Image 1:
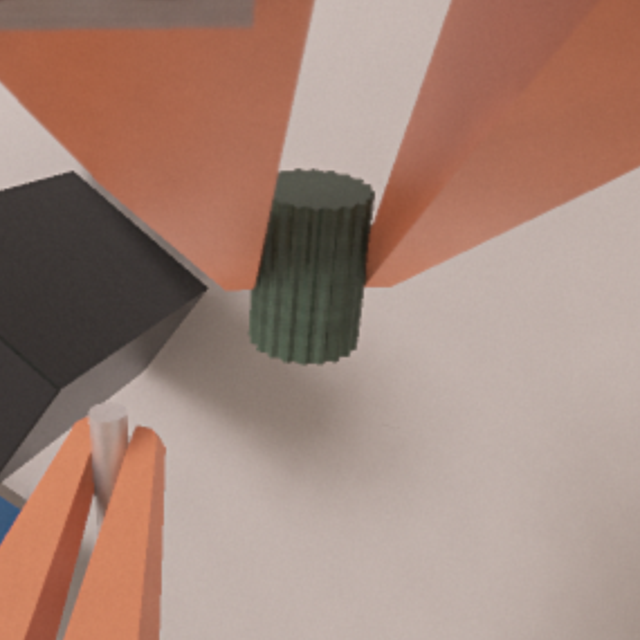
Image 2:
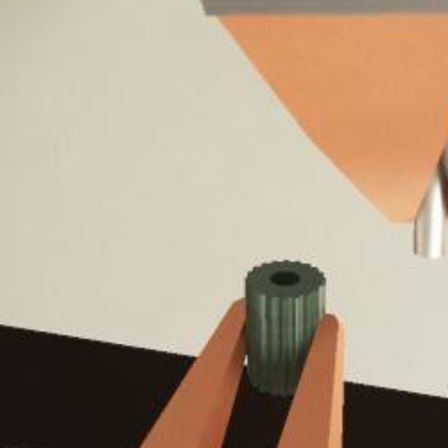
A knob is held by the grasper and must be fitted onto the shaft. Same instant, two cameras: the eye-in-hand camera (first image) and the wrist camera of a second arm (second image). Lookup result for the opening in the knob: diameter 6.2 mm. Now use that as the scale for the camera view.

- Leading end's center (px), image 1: (303, 338)
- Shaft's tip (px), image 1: (107, 412)
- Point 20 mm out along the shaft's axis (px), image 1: (99, 291)
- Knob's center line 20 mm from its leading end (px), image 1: (313, 211)
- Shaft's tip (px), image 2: (428, 250)
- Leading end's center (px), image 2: (285, 278)
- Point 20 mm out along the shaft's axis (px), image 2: (424, 340)
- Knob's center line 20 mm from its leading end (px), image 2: (285, 360)
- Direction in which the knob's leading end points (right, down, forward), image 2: [0.05, -0.88, -0.47]
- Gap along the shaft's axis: 12 mm
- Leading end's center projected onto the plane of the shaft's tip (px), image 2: (281, 225)
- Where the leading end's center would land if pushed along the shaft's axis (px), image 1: (300, 408)
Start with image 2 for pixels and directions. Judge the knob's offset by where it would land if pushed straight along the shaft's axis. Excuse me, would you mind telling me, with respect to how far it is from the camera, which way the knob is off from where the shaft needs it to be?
Too far from the camera
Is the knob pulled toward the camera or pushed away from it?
pushed
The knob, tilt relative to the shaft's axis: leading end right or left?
Right
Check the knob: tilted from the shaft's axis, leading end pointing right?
Yes
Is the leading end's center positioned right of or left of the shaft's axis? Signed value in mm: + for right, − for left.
-28
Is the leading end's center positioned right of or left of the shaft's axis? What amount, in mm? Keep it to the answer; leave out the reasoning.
Left, 28 mm
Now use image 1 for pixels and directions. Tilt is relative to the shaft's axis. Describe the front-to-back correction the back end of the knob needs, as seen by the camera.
Leaning away from the camera
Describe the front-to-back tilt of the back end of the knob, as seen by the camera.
Leaning toward the camera
